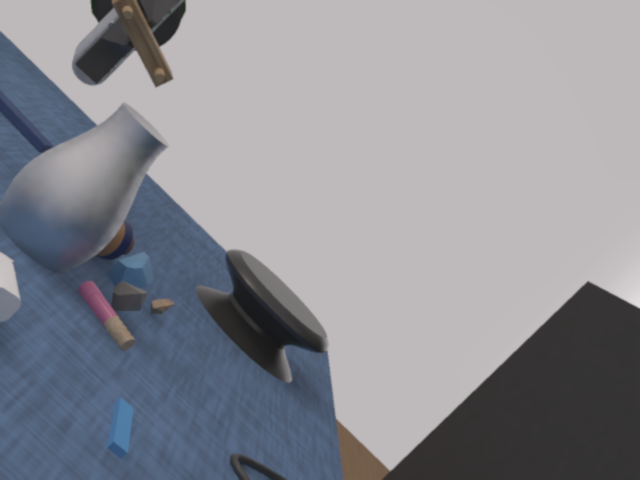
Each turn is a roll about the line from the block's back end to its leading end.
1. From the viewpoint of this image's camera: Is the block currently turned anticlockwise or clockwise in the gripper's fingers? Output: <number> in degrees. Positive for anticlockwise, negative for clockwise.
-19
